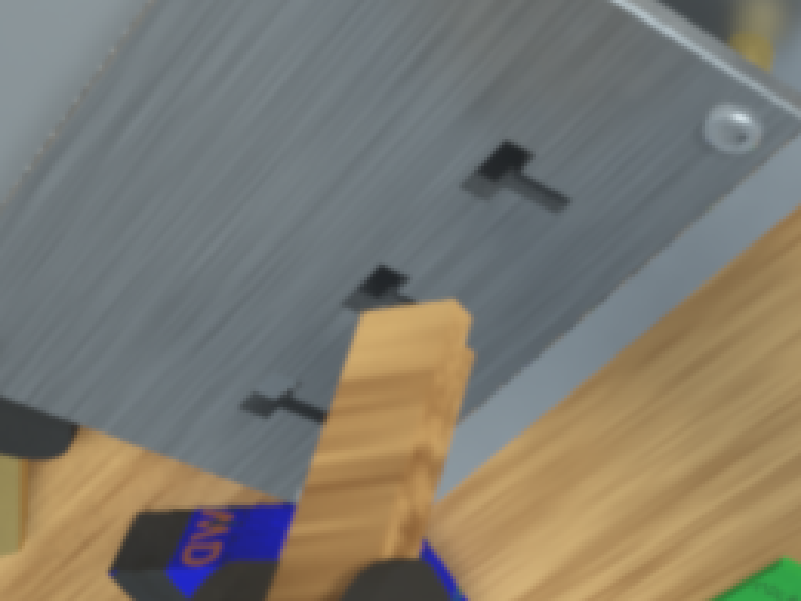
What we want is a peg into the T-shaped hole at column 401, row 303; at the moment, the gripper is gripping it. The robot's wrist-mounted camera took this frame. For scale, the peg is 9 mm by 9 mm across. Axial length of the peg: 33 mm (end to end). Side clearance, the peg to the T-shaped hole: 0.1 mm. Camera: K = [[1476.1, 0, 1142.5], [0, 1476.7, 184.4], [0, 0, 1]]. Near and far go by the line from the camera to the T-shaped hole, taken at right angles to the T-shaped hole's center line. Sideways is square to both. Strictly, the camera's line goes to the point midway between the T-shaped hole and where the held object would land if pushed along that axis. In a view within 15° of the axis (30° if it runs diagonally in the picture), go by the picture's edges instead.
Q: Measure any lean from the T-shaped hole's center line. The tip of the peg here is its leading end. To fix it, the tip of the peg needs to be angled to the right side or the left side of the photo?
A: It needs to be angled to the right side.

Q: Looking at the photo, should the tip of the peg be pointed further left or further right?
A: It should be pointed further right.

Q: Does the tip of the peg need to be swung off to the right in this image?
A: Yes.

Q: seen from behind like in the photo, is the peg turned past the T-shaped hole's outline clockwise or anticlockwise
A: clockwise

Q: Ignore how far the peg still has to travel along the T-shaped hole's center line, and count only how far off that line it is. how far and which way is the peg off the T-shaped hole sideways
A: 4 mm right

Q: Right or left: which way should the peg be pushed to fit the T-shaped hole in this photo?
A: It should be pushed to the left.

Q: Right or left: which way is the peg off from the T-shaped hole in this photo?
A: It's off to the right.

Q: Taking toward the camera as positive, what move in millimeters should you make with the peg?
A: -21 mm

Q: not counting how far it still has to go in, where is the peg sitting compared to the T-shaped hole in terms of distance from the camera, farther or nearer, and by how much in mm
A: nearer, 21 mm

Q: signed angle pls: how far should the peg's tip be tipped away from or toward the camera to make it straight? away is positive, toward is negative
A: +6.1°
